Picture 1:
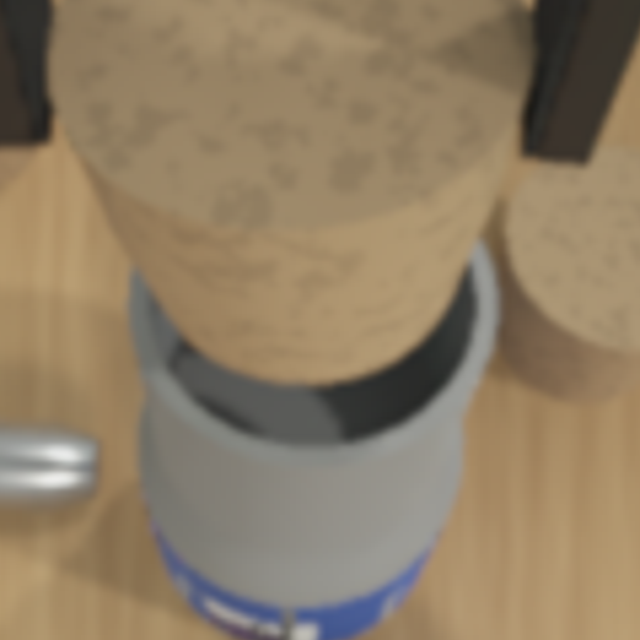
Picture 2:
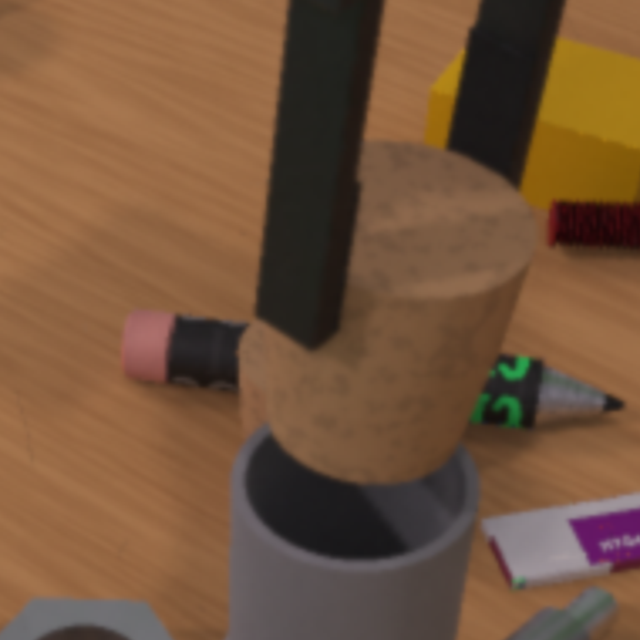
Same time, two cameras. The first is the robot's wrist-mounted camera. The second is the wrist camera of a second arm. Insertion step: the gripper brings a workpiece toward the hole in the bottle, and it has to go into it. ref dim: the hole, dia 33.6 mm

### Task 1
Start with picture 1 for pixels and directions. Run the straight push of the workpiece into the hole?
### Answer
No. Tilt the workpiece's back end 4.0 degrees to the right and 3.1 degrees nearer to the camera, pivoting on its leading end. Move the workpiece 1.1 mm to the right. Then guide it straight in.
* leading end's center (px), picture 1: (305, 249)
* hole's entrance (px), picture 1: (313, 296)
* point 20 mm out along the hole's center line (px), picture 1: (321, 208)
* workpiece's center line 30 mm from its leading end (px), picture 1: (291, 66)
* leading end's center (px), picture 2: (363, 417)
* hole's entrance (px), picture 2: (355, 481)
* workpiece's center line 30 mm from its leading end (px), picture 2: (399, 243)
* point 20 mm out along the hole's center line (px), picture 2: (364, 377)
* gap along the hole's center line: 11.8 mm
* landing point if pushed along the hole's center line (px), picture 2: (358, 477)
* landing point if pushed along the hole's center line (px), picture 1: (302, 298)
